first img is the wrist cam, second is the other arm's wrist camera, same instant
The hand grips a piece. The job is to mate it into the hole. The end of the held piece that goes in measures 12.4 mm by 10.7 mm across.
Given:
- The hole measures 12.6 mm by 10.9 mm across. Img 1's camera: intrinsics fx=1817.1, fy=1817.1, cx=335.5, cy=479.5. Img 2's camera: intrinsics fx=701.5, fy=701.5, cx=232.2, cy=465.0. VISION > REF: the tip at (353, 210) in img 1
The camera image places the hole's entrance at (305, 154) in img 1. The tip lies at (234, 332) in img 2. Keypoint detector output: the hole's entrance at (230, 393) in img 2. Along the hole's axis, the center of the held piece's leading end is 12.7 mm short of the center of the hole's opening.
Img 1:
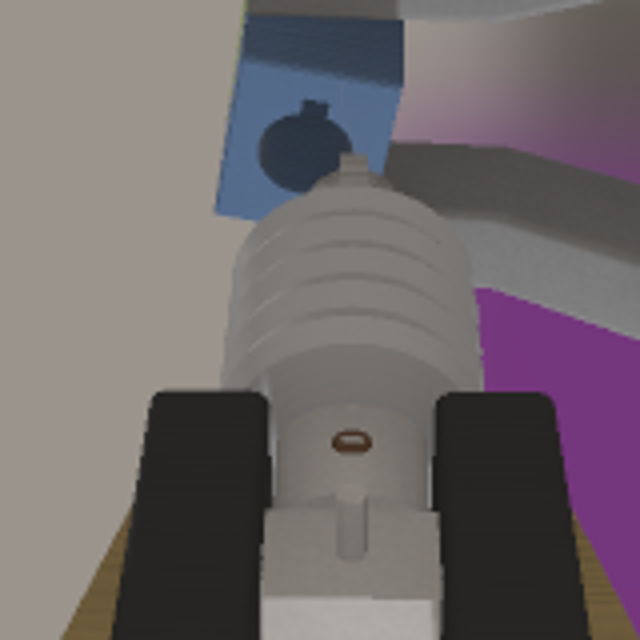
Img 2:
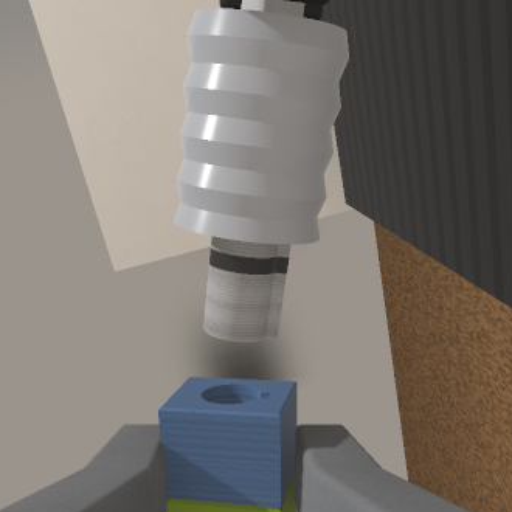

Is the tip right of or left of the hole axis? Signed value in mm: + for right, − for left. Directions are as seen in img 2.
1.1
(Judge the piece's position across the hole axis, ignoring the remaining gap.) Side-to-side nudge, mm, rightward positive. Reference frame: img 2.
-1.1 mm
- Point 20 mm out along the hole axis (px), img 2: (226, 282)
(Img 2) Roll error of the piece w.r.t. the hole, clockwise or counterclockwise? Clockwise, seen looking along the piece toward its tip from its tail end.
Counterclockwise
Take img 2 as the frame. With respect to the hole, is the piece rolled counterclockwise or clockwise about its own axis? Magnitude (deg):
Counterclockwise, 11°
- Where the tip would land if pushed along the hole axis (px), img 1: (356, 143)
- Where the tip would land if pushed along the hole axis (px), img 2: (237, 404)
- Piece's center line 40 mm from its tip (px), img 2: (266, 57)
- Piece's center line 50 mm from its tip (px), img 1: (351, 484)
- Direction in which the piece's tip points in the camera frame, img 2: [-0.11, 0.89, 0.45]
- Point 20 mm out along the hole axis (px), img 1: (296, 262)
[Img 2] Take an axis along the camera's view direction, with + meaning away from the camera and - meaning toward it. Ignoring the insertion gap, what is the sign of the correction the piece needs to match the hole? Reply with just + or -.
+
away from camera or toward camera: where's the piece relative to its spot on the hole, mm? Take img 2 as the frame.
toward camera, 5.9 mm
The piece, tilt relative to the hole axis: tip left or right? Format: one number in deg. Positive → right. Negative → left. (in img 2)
-8
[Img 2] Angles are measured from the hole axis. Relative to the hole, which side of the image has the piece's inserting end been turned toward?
Left
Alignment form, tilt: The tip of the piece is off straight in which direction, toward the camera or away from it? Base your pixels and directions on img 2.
The tip is off straight by 2° away from the camera.
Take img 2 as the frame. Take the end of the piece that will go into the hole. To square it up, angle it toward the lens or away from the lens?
Toward the lens
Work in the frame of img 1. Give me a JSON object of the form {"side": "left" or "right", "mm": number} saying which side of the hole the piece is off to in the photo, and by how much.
{"side": "right", "mm": 5.7}
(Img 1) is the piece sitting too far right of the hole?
yes
